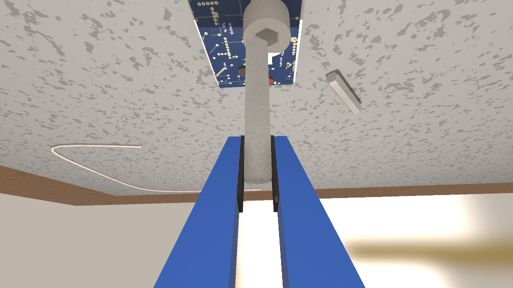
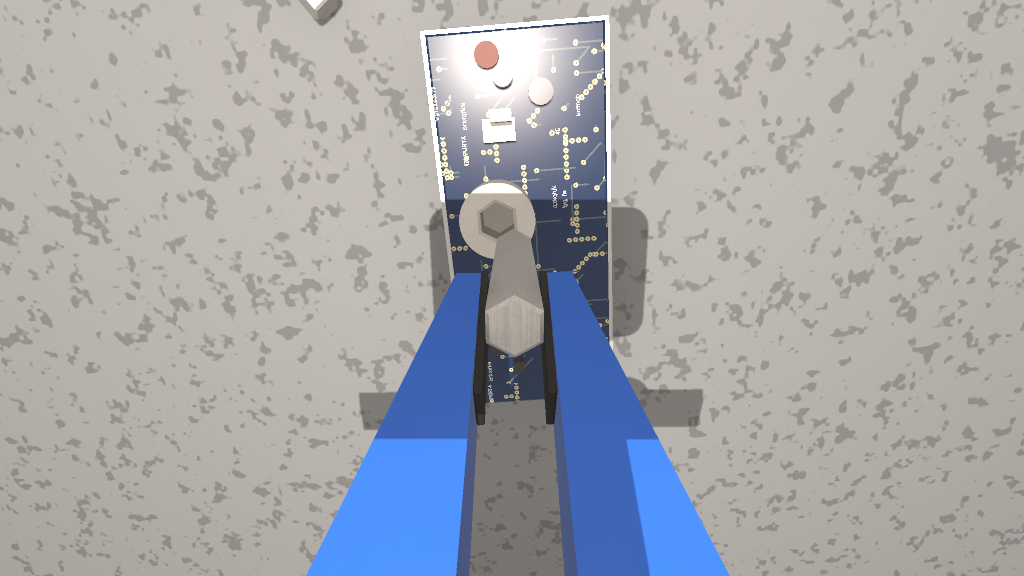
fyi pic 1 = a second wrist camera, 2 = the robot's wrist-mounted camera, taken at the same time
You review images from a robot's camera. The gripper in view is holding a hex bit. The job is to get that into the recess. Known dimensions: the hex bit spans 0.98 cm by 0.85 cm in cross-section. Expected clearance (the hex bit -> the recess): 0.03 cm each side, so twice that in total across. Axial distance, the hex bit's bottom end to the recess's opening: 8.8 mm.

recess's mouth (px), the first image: [266, 39]
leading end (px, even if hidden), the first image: [256, 45]
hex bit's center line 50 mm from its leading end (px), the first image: [257, 162]
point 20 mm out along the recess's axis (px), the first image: [268, 76]
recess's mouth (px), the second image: [497, 221]
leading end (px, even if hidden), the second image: [513, 246]
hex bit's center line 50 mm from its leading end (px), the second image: [514, 313]
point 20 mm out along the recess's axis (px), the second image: [494, 235]
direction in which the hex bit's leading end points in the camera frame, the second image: [-0.01, -0.31, 0.95]
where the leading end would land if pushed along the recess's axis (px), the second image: [513, 240]
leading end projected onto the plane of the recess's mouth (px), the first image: [256, 29]
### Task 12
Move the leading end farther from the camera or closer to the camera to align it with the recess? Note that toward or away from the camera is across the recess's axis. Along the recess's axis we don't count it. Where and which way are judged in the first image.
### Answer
farther
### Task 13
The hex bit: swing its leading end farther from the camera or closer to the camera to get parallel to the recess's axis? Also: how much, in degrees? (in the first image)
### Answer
0 degrees
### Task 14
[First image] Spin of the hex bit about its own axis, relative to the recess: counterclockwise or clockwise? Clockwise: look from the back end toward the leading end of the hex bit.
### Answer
clockwise
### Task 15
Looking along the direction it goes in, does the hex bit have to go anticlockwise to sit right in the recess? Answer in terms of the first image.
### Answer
Yes
